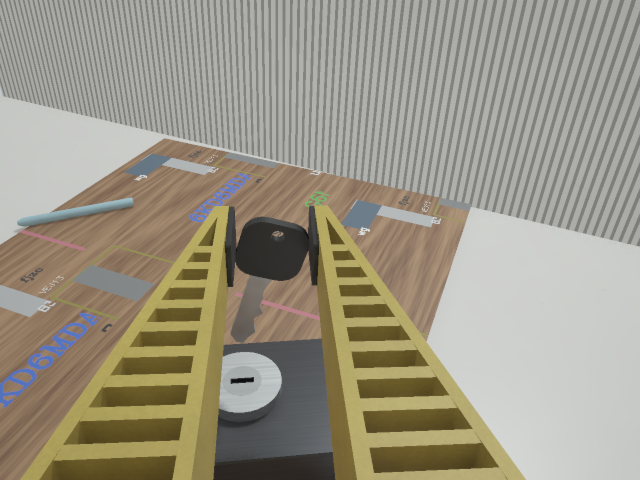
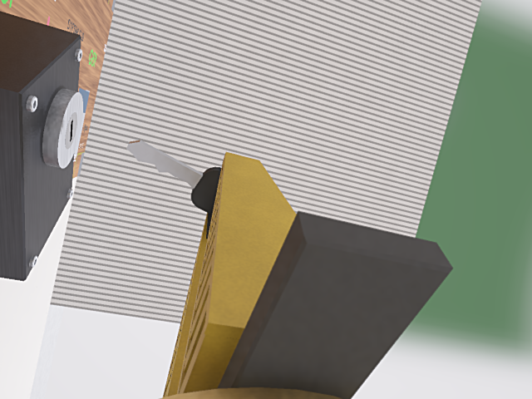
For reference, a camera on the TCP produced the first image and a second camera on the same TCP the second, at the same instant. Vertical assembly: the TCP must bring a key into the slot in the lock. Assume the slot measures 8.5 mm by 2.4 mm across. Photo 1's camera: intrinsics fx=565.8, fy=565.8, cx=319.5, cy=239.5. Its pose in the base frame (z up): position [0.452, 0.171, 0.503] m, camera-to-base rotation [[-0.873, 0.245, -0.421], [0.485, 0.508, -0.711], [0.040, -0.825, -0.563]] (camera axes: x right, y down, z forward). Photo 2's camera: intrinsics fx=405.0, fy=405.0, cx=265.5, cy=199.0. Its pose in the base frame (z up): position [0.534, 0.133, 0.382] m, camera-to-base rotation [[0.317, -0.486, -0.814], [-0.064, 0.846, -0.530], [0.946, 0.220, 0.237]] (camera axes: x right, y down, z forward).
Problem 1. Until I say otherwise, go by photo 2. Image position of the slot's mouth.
(71, 130)
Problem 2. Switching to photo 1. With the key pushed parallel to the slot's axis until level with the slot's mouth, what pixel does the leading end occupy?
(242, 381)
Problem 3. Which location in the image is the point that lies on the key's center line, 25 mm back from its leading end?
(259, 286)
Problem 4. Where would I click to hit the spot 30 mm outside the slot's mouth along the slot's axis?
(238, 318)
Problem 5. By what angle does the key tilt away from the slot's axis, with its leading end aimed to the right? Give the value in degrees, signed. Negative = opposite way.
-16
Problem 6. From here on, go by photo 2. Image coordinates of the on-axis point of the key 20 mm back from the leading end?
(175, 170)
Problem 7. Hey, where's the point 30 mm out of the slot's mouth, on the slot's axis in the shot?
(154, 151)
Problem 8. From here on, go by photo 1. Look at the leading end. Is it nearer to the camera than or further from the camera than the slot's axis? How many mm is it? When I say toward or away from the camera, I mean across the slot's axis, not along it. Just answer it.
0.3 mm nearer
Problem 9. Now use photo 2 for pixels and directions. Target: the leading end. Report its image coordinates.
(128, 145)
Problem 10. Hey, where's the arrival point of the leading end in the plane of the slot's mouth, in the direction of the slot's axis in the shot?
(71, 131)
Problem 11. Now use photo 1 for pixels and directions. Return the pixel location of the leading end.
(239, 340)
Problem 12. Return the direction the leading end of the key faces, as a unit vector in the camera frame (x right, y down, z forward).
[-0.32, 0.78, 0.54]
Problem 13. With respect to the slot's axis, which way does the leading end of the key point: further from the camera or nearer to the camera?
Further
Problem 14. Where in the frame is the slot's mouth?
(242, 380)
